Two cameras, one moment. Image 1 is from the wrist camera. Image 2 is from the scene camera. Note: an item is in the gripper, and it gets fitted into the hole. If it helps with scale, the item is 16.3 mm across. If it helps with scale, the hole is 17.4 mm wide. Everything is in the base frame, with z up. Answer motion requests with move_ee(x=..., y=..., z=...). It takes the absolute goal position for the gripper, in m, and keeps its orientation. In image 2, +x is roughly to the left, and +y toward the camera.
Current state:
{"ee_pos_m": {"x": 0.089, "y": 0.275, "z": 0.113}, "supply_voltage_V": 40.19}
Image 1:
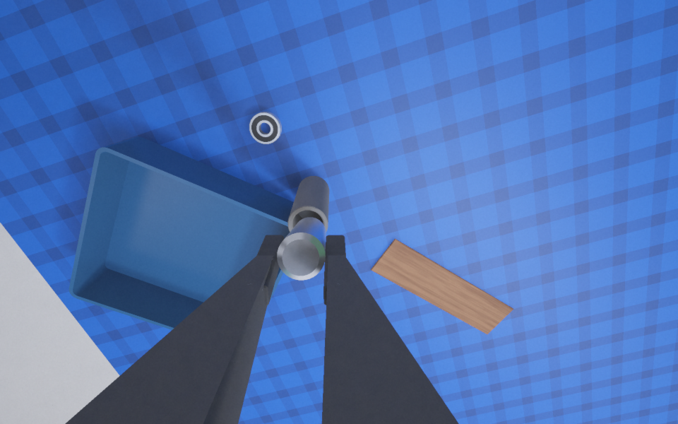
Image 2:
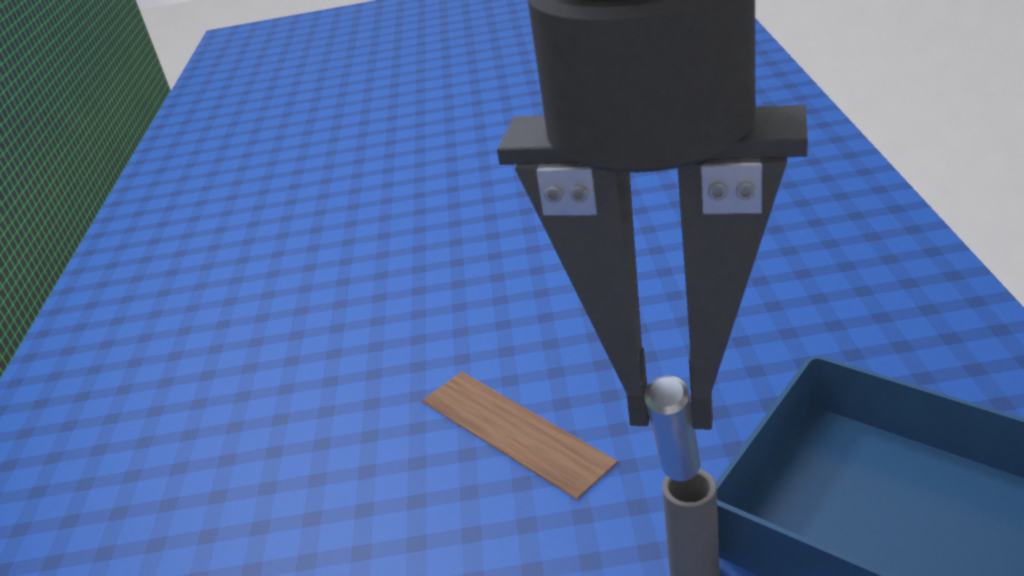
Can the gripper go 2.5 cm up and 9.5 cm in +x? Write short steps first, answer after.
Now at {"x": 0.089, "y": 0.275, "z": 0.113}
Move by {"x": 0.095, "y": 0.000, "z": 0.025}
x: 0.089 + 0.095 = 0.184
y: 0.275 + 0.000 = 0.275
z: 0.113 + 0.025 = 0.138
So: move_ee(x=0.184, y=0.275, z=0.138)
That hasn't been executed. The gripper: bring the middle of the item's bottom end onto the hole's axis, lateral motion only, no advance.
move_ee(x=0.086, y=0.273, z=0.113)
